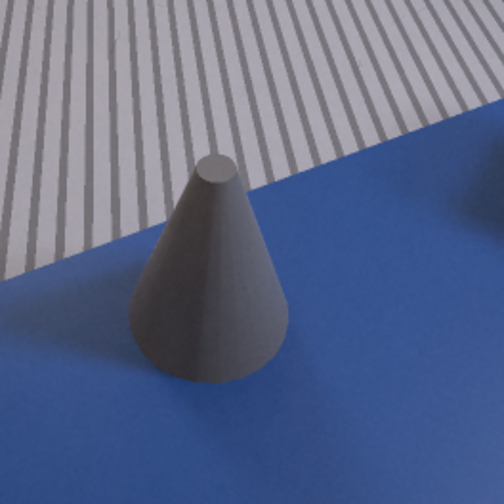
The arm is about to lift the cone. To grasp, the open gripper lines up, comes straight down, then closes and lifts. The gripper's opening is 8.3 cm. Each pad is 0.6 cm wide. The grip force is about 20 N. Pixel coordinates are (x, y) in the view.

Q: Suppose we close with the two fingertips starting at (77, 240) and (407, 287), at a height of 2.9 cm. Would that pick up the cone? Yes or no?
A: Yes
